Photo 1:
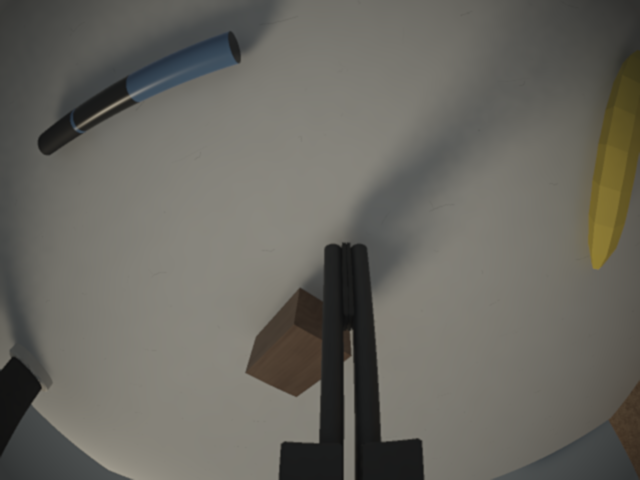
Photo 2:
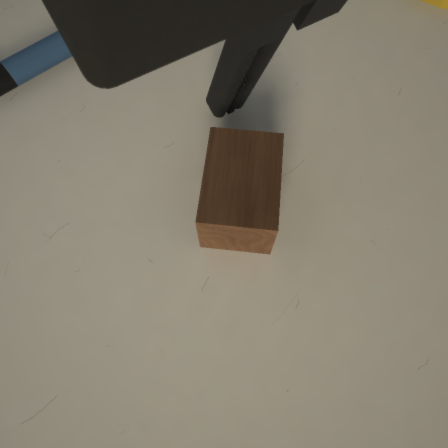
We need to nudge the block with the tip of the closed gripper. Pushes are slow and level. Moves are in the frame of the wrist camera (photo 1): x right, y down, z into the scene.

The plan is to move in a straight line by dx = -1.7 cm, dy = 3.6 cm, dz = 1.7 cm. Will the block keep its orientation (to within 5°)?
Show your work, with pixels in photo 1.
The push goes from (345, 252) to (311, 315).
In photo 1, it goes mostly down.
The center of mass is at (297, 346). Projected to the push's height, it's at (298, 338).
The push's line passes through the center of mass.
Pushing down, through the center of mass, slides it with almost no turn.
Answer: Yes
